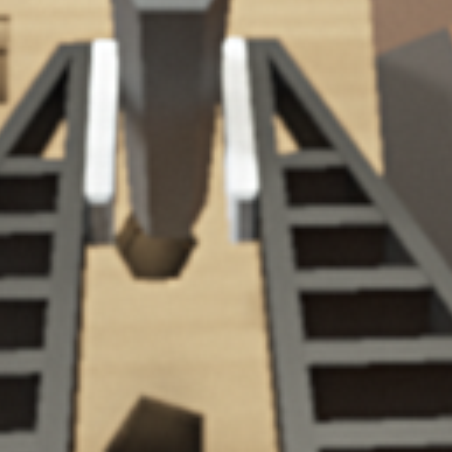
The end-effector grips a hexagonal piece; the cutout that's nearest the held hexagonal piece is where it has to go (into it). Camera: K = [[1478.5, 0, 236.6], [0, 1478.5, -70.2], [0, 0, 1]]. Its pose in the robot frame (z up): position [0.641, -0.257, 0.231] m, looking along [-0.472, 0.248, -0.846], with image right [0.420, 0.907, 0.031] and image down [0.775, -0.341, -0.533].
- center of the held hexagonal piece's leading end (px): (168, 203)
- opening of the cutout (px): (156, 242)
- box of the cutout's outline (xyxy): [115, 205, 197, 281]
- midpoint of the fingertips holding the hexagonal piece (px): (169, 63)
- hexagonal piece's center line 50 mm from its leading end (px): (169, 83)
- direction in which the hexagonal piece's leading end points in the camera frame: [-0.04, 0.40, 0.91]
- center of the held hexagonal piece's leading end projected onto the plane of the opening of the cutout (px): (169, 225)
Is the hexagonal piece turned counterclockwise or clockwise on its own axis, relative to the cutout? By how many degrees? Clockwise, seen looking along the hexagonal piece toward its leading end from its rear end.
0°
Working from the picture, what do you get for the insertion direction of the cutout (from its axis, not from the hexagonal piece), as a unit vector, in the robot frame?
[-0.14, 0.06, -0.99]
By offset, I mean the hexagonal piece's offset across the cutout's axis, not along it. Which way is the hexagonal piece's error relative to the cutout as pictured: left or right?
Right
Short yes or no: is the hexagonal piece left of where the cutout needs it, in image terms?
No
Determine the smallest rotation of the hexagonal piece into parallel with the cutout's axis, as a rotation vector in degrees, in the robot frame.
[0, 0, 0]
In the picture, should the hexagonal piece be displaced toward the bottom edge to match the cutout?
Yes
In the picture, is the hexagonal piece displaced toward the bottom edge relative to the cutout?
No
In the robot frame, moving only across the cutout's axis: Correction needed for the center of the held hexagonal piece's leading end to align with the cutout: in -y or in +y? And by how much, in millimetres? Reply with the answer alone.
-y, 2.5 mm
